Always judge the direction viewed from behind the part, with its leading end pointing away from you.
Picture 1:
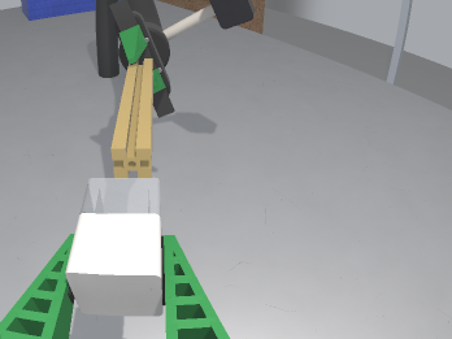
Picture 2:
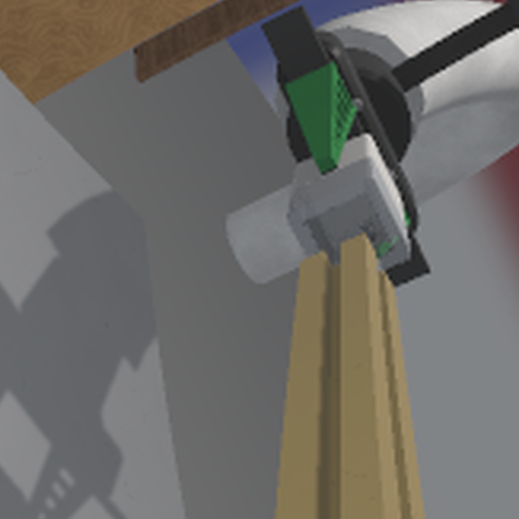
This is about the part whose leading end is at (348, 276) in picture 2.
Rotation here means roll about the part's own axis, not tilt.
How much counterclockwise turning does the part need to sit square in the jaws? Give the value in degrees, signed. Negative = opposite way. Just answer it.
-21

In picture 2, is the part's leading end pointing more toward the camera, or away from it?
away
